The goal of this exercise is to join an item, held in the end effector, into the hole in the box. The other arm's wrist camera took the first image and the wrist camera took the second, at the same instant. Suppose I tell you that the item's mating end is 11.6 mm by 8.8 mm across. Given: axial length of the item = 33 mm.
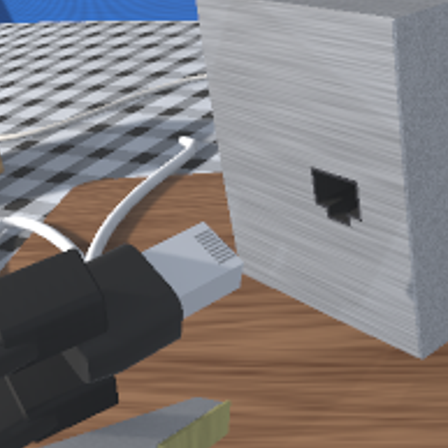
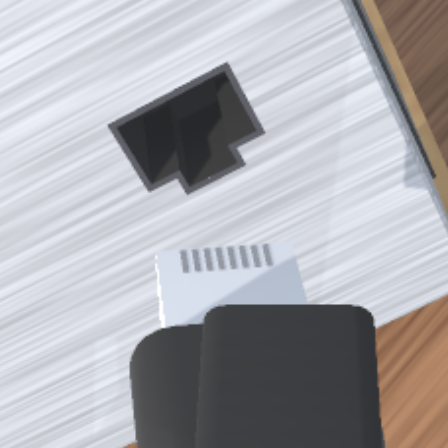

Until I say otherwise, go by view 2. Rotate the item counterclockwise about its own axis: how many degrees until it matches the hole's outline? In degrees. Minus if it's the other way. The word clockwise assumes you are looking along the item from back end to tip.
25
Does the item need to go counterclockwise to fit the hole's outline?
Yes
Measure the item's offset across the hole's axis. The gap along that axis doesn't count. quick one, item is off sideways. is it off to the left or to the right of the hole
to the right
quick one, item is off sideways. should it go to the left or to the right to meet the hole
to the left
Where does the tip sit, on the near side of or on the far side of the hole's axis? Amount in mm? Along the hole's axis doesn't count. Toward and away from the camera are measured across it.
0.4 mm to the near side
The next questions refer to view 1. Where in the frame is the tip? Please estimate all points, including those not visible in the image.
(222, 254)
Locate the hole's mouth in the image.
(335, 193)
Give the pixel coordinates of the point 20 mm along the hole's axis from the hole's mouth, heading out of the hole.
(257, 232)
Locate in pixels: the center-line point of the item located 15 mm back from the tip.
(153, 289)
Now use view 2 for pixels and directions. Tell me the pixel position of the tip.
(224, 278)
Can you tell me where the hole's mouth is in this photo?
(186, 128)
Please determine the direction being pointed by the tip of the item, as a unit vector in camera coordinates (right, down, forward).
[-0.13, -0.68, 0.72]
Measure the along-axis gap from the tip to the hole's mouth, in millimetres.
28.9
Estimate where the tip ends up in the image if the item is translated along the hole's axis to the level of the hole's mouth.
(196, 123)
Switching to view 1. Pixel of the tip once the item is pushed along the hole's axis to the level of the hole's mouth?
(339, 194)
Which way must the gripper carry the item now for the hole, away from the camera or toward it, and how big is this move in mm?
Away from the camera, 0.9 mm.
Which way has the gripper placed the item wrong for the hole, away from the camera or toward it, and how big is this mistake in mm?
Toward the camera, 0.9 mm.
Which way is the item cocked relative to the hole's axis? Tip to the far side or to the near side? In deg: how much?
1° to the far side
